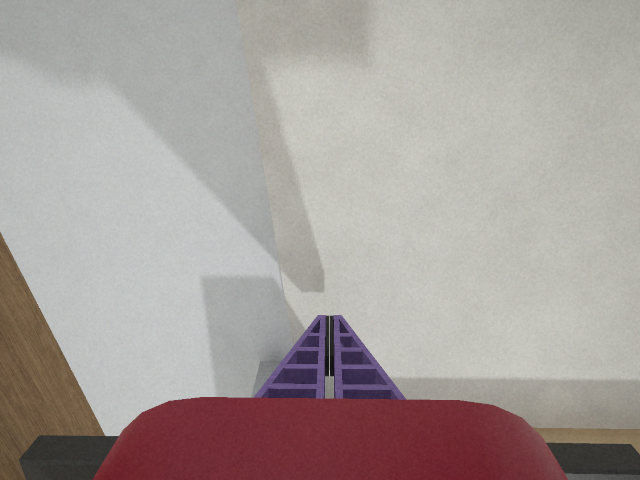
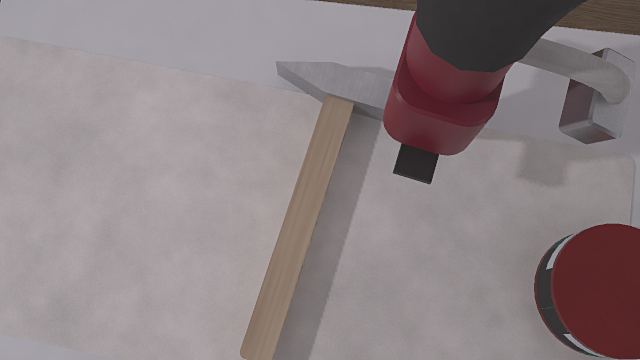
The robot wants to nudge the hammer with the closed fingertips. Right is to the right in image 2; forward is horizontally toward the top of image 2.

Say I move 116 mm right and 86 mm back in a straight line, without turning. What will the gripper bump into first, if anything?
The can
